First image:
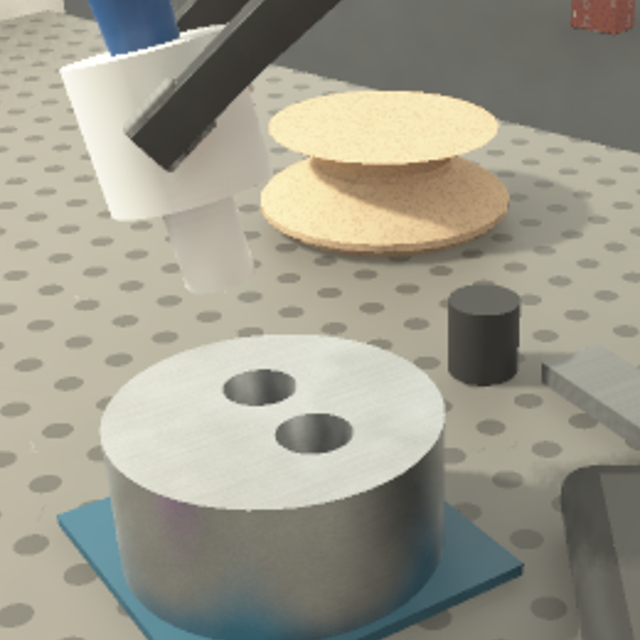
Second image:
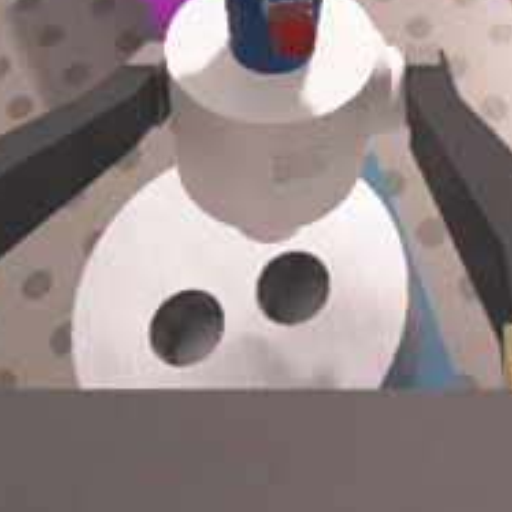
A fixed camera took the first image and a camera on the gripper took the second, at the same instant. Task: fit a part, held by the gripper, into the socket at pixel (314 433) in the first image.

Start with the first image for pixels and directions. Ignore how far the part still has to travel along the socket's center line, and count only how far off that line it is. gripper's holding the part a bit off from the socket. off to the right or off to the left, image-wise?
to the left

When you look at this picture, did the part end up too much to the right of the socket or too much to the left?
left

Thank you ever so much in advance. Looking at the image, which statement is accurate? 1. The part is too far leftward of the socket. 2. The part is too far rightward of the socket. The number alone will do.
1

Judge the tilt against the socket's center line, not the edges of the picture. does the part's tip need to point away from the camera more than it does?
yes

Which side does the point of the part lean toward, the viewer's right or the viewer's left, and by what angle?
The viewer's right, 12.6°

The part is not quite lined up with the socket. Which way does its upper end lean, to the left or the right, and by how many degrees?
To the left, 12.6°

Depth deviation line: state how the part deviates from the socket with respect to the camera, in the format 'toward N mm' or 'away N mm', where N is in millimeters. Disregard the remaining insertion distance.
away 22.4 mm
